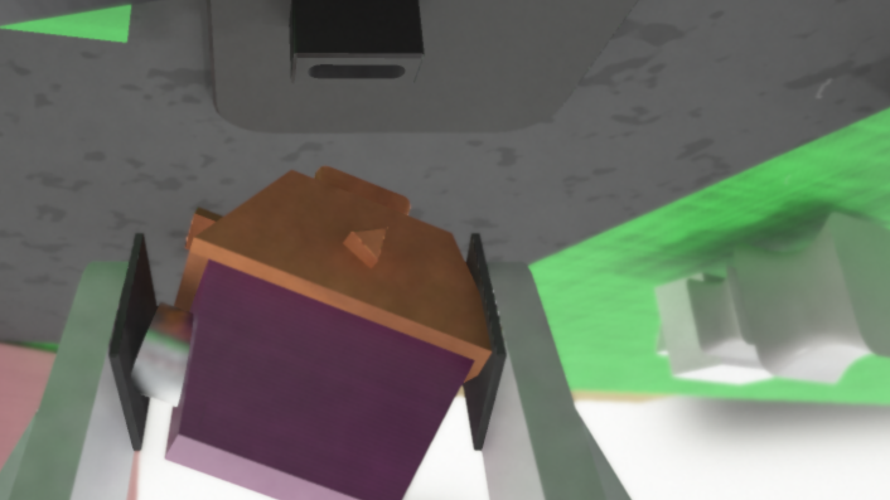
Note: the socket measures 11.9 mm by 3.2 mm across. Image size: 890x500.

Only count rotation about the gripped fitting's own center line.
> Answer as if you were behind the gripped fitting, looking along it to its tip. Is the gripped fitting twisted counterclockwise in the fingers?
No
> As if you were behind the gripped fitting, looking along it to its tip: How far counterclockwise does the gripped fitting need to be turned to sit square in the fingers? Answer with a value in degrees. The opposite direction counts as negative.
14
